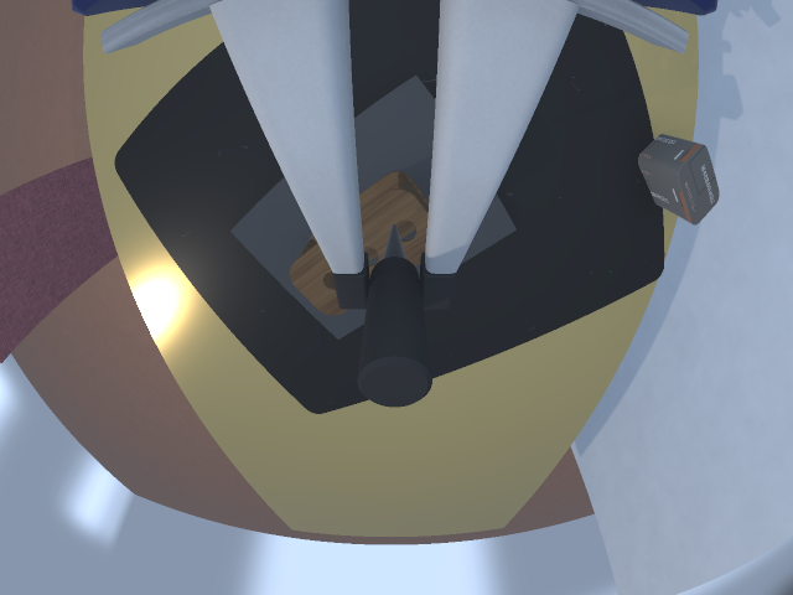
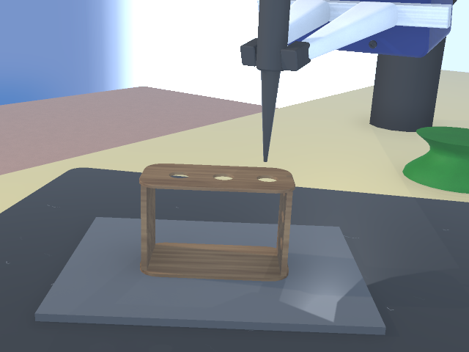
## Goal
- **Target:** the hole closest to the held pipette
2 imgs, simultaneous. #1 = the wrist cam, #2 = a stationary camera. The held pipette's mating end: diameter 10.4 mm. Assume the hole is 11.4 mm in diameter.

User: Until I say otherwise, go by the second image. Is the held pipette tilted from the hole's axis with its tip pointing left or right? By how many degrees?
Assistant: 0°
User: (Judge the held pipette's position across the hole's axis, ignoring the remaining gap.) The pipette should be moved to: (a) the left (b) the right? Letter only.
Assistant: b
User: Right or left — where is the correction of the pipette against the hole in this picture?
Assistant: Right
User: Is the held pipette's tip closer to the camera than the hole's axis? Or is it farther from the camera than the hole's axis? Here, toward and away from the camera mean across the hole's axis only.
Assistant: farther
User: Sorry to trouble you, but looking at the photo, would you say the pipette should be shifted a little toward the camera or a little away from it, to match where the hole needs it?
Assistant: toward
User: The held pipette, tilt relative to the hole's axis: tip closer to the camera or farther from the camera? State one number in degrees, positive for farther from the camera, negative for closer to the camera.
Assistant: 0
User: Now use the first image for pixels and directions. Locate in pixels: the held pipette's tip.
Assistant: (394, 226)
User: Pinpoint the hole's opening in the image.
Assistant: (405, 231)
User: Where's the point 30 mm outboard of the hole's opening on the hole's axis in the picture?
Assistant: (407, 256)
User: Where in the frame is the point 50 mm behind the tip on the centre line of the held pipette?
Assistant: (394, 278)
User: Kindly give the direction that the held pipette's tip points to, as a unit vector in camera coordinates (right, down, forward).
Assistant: [-0.01, -0.53, 0.84]
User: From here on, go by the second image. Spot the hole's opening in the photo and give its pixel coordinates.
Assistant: (267, 178)
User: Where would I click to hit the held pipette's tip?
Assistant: (265, 161)
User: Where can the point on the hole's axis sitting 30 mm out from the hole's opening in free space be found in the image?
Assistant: (270, 123)
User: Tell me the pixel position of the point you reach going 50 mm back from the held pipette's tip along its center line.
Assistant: (270, 68)
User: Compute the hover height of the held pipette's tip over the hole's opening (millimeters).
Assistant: 7.3 mm
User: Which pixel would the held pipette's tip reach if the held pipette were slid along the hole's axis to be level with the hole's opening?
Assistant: (264, 174)
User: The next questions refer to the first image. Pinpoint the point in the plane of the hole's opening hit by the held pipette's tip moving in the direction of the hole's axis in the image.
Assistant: (394, 221)
